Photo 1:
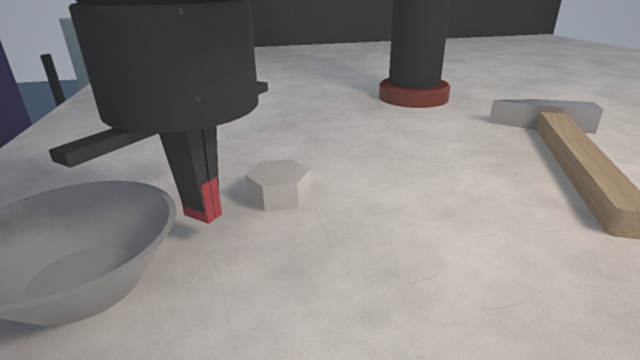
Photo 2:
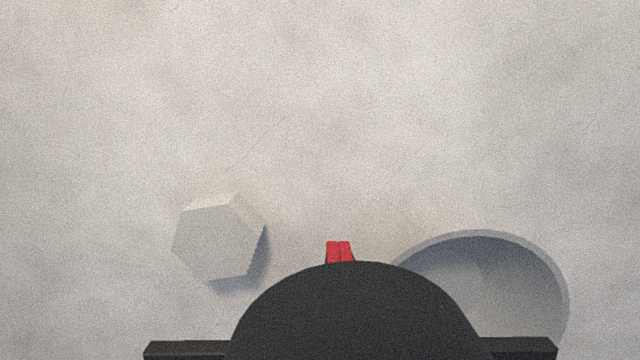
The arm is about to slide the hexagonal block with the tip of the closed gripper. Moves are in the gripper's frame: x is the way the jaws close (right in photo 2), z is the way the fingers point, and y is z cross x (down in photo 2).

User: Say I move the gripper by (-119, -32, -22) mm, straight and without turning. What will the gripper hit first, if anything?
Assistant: Nothing

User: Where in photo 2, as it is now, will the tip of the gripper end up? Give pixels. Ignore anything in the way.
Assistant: (62, 221)

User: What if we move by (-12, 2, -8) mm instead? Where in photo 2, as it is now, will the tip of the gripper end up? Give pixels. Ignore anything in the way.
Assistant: (315, 270)
